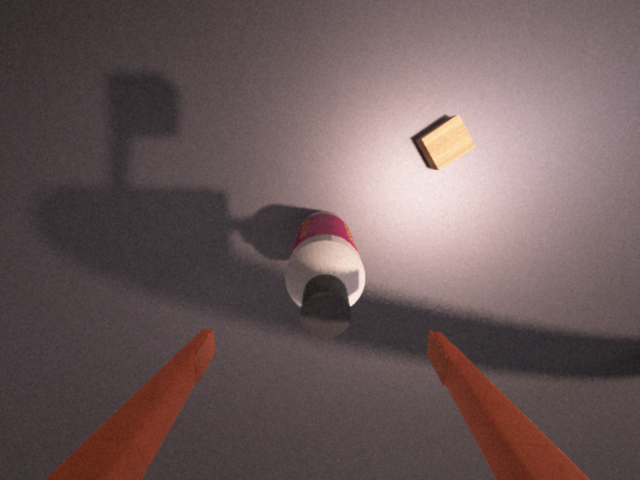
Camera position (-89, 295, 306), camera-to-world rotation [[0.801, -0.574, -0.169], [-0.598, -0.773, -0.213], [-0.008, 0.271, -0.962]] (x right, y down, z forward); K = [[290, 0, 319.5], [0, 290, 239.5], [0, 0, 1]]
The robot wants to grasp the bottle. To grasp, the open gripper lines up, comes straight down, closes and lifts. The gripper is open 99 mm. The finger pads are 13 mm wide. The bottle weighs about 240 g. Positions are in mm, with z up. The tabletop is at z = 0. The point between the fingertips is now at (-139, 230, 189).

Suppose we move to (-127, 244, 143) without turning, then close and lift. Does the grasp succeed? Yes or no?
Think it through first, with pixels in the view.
Open fingertips: (241, 268) and (406, 269)
Their height above the table: 143 mm
Way in: clear.
The fingers overlap it by 21 mm from their tips.
They meet a corner or a slope.
That's too steep for friction to hold.
Answer: No

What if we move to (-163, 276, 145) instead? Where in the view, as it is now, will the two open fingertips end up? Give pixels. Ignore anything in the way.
(159, 262) and (326, 264)

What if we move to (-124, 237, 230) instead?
(189, 379) and (503, 383)

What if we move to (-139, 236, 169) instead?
(220, 310) and (409, 312)

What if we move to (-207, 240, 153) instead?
(142, 350) and (302, 352)
